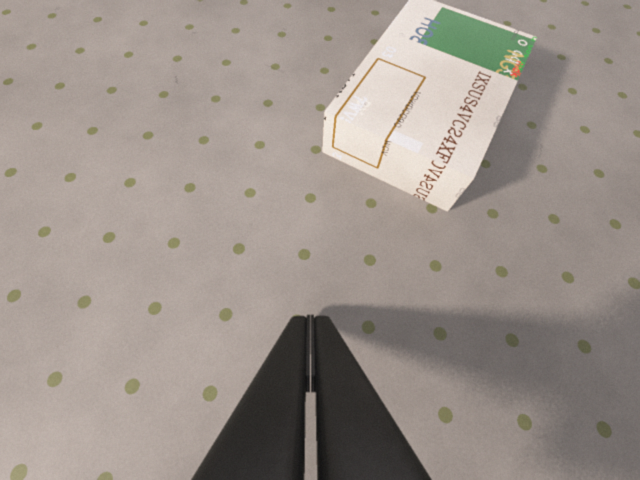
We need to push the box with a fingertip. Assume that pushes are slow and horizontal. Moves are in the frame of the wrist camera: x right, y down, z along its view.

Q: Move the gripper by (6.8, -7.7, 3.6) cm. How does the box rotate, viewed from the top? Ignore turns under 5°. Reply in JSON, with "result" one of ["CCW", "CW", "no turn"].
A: {"result": "CCW"}
